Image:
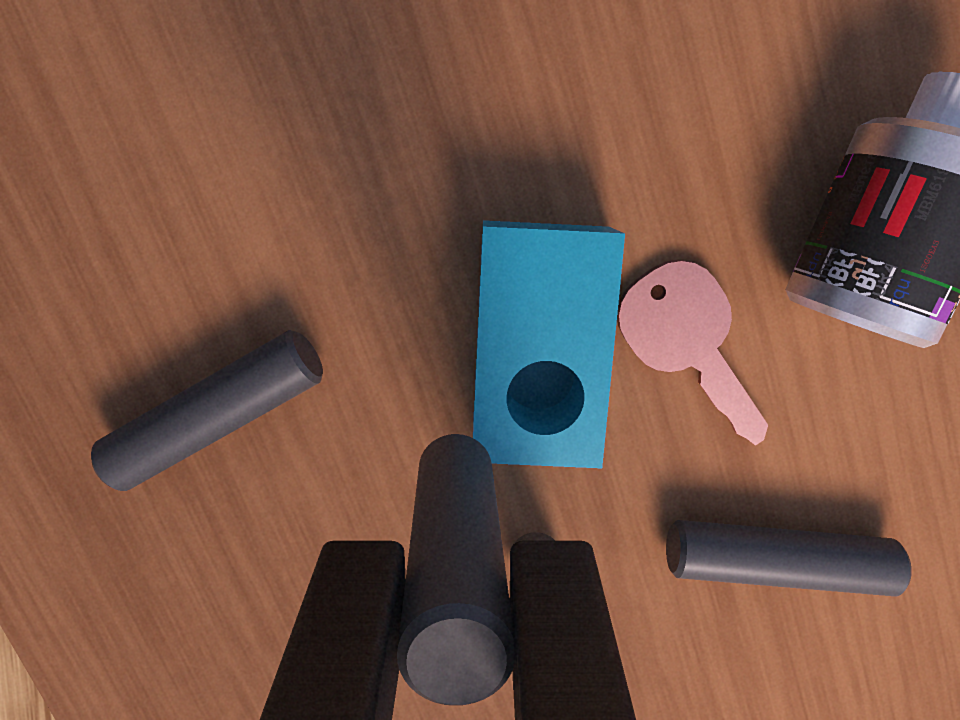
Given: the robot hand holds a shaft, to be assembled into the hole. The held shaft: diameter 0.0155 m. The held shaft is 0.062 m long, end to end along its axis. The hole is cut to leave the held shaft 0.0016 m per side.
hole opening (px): [545, 398]
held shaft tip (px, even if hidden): [455, 465]
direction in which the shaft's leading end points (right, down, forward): [-0.04, -0.25, 0.97]
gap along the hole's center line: 21.1 mm
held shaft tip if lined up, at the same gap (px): [554, 429]
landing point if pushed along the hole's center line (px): [458, 430]
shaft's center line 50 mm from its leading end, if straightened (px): [443, 604]
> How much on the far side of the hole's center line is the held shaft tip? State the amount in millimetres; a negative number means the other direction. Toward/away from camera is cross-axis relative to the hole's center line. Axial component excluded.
+6.4
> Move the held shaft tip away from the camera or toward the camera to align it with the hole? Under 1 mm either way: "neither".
toward
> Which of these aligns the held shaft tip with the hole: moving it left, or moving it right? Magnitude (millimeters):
right, 21.5 mm
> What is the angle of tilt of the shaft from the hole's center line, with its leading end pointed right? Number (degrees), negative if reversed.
-2
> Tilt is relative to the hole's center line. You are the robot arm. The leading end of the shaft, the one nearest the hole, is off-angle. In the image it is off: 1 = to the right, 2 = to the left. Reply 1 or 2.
2
